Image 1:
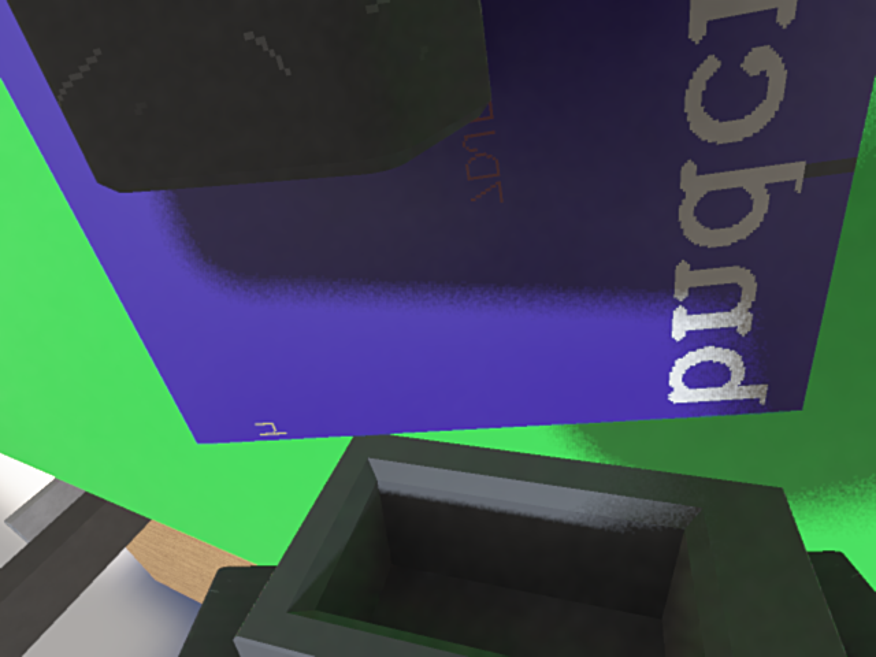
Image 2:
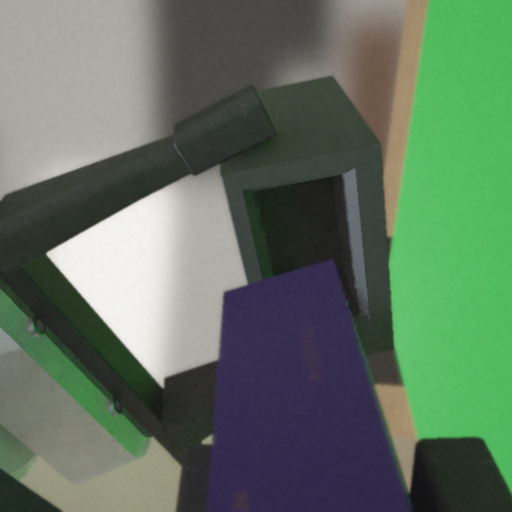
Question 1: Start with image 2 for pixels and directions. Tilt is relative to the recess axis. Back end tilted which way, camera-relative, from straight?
Toward the camera.

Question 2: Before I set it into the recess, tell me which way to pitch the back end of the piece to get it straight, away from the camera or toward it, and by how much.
Away from the camera by 6.1°

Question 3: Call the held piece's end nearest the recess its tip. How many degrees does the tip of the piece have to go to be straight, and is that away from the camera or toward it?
6.1°, toward the camera

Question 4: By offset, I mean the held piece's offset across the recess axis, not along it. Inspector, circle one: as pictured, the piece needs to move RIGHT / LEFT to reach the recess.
Right

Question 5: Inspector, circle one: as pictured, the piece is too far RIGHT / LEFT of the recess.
Left

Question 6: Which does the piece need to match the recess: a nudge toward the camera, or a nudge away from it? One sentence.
It needs a nudge away from the camera.

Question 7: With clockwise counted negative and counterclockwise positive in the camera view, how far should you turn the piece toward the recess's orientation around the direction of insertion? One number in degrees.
-8.4°

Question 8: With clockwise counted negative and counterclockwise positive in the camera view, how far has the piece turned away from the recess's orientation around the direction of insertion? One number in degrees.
+8.4°

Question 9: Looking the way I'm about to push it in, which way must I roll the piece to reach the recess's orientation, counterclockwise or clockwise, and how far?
Clockwise, 8.4°.
